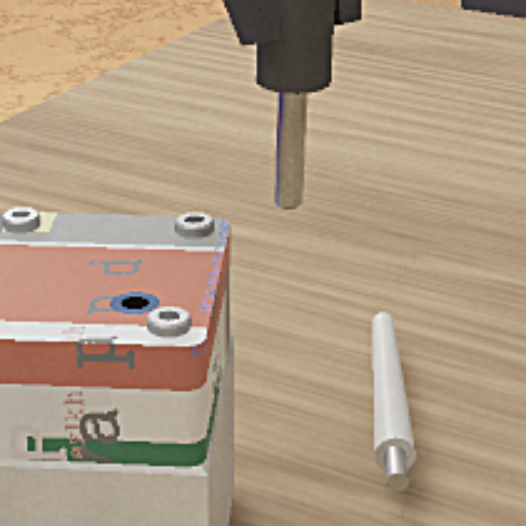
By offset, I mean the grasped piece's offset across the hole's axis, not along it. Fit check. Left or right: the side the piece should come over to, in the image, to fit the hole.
Left
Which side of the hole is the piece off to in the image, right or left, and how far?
Right, 22.1 mm
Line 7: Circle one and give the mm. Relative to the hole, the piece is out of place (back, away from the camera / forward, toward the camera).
Forward, toward the camera, 4.9 mm
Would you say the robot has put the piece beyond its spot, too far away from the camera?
No
